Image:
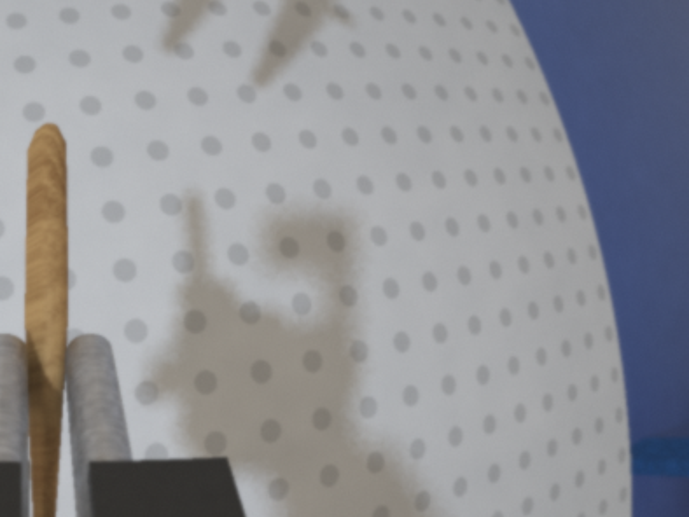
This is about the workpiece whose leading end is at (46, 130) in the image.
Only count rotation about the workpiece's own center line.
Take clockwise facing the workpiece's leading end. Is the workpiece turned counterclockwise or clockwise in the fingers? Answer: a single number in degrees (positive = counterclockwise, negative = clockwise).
31

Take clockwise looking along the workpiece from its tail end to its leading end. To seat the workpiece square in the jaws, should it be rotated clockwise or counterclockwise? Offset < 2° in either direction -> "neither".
counterclockwise

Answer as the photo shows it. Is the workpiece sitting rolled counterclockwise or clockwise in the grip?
clockwise
